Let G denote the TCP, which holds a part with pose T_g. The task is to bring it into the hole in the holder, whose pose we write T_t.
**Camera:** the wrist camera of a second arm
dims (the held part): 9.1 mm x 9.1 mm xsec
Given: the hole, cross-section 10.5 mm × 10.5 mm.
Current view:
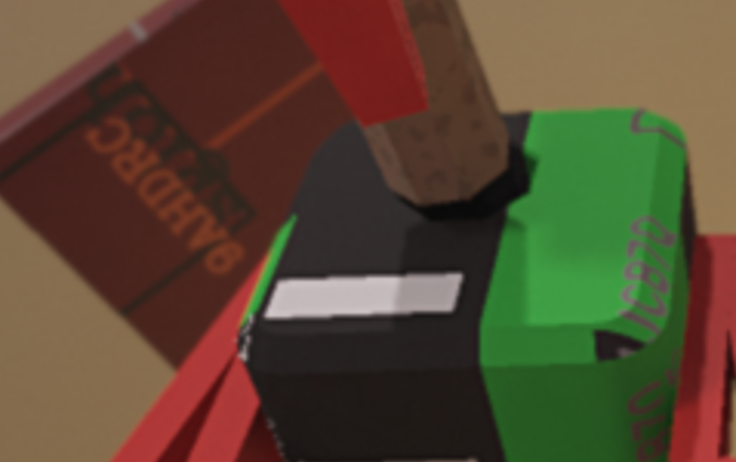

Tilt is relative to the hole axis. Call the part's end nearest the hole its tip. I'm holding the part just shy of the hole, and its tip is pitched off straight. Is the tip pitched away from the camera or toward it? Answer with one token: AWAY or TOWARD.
AWAY
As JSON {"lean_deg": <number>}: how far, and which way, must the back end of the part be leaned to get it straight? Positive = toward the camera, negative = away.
{"lean_deg": -4}
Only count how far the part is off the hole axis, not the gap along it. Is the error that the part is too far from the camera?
No
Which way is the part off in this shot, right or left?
It's off to the left.
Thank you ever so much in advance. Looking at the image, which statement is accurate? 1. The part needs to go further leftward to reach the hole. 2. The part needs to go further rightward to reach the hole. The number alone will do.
2
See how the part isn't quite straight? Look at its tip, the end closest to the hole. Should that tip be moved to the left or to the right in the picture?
Left
